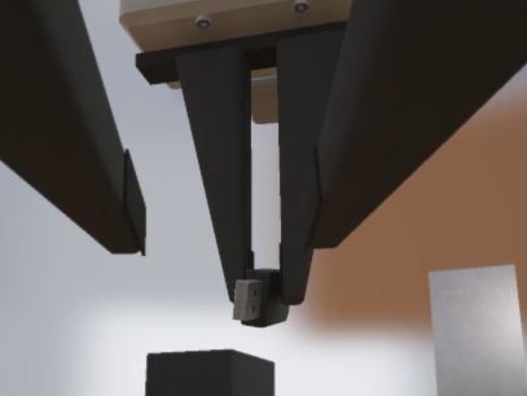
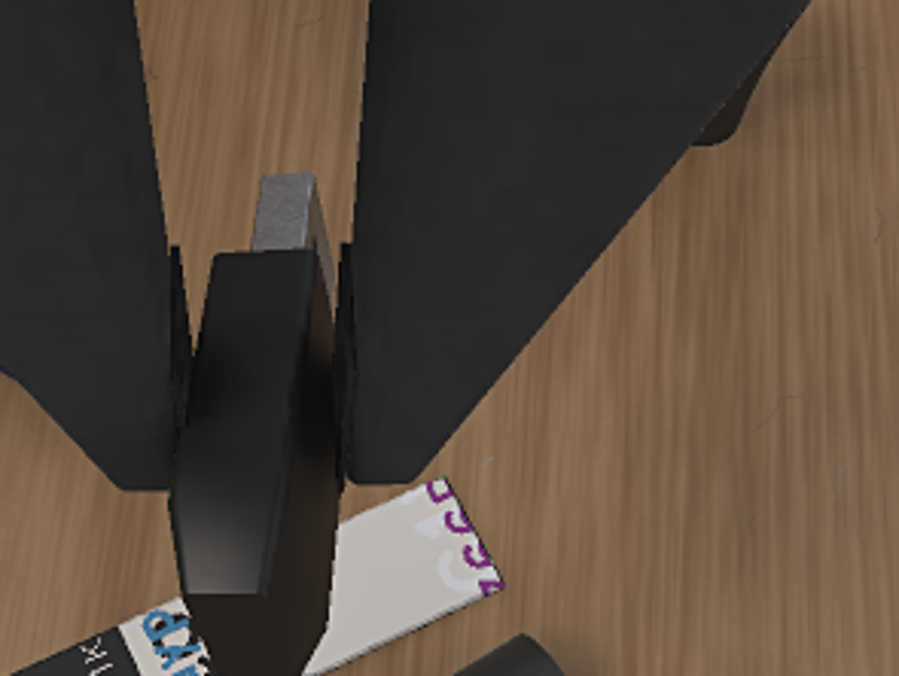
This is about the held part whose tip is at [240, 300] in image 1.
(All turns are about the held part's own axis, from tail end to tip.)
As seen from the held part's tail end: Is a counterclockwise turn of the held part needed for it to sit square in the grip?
no
